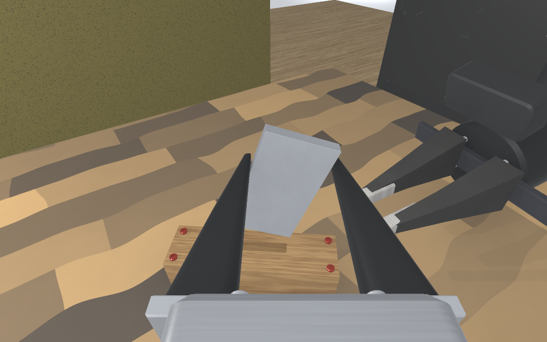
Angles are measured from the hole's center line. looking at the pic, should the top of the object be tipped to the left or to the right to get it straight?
left
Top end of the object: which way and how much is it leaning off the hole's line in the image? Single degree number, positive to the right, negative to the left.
18°
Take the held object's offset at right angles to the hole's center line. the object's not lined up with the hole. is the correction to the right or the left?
to the left
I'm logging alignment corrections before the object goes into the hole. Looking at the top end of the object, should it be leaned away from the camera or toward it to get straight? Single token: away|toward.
away
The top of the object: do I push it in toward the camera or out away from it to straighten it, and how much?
Out away from the camera, 3 degrees
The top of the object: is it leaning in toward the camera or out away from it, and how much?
In toward the camera, 3 degrees
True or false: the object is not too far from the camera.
True
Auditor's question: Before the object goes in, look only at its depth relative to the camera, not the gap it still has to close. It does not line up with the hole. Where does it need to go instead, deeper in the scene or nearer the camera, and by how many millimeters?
Deeper in the scene, 10.5 mm
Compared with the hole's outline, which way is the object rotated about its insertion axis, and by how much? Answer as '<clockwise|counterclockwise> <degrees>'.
counterclockwise 5
